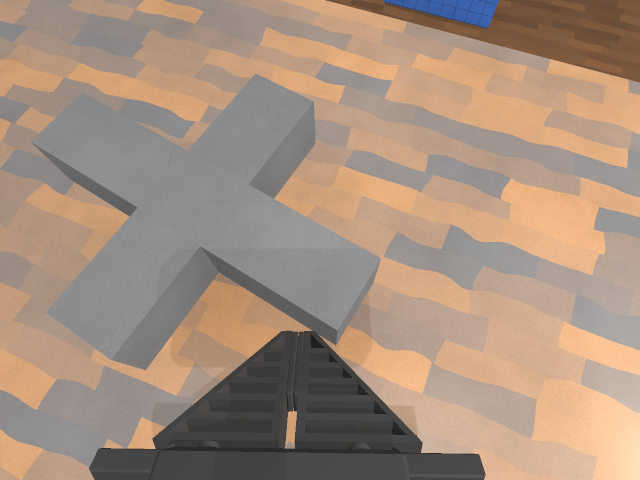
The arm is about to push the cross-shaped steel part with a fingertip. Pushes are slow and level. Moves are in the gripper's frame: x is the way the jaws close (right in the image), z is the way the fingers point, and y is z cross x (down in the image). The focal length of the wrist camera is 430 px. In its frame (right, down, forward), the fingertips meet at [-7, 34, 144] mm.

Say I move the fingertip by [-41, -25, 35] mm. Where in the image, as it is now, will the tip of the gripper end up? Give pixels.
[192, 224]

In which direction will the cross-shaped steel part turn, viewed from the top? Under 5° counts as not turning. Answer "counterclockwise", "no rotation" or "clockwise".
no rotation

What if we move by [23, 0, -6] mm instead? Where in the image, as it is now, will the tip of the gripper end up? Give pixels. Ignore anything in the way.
[369, 354]

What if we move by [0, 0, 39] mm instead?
[304, 271]
